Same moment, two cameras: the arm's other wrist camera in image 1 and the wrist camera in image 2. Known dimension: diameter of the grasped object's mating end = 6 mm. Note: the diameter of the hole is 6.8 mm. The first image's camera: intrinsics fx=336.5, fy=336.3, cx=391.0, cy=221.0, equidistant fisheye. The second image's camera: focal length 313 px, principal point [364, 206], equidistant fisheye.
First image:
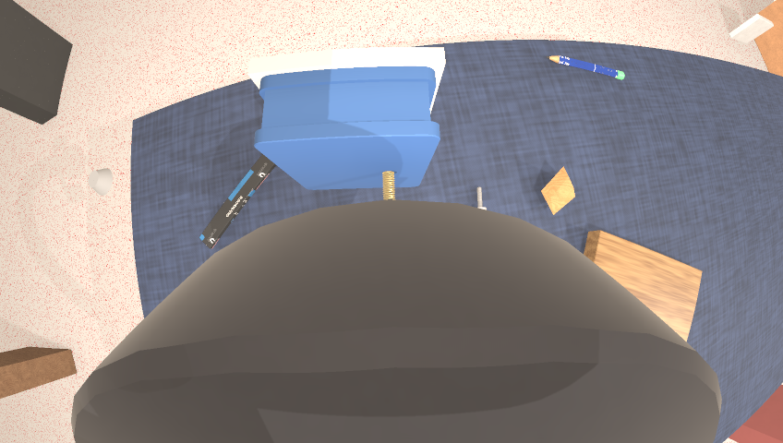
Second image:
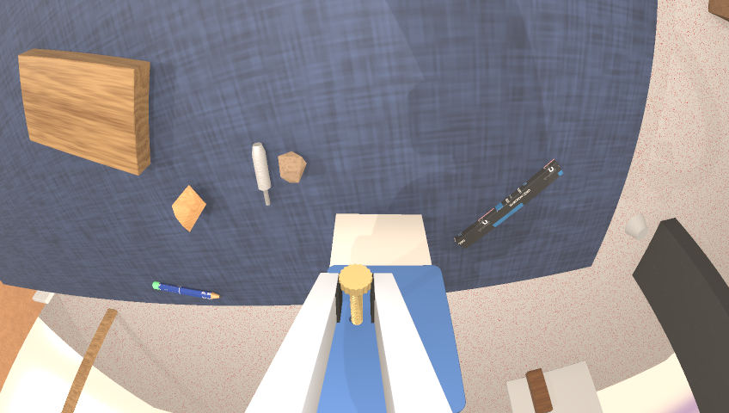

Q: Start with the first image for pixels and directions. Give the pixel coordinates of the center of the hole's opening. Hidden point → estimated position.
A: [389, 172]
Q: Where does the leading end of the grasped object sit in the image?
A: [388, 172]
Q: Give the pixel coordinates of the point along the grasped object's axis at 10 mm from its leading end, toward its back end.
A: [388, 192]
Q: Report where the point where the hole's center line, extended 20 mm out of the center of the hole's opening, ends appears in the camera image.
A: [390, 213]
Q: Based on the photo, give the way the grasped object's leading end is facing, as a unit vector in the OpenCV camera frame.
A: [-0.03, -0.99, 0.11]
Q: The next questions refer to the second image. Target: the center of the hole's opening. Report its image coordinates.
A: [355, 319]
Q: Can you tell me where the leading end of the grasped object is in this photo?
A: [357, 320]
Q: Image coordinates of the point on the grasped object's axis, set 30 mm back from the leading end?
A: [355, 285]
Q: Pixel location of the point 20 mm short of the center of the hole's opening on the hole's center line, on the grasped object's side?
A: [355, 296]
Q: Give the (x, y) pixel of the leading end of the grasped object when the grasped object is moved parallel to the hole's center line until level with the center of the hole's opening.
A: [357, 320]
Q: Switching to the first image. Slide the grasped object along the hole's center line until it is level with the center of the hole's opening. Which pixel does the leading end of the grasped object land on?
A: [388, 172]
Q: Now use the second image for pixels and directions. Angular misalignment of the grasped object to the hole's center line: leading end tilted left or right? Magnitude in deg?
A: 0°
